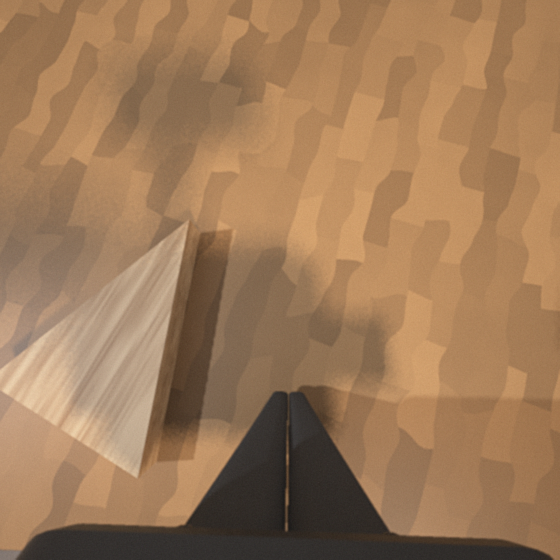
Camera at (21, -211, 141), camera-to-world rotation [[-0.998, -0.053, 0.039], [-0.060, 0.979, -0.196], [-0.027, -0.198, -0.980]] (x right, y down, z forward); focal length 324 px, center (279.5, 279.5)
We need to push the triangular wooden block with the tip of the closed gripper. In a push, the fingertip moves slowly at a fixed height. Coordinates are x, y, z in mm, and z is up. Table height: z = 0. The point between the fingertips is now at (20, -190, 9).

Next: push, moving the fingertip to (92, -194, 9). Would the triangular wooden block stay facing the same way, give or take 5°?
No

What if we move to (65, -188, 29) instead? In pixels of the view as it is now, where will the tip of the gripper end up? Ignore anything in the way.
(152, 407)

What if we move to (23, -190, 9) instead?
(280, 397)

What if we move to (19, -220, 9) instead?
(294, 321)

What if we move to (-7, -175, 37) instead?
(377, 476)
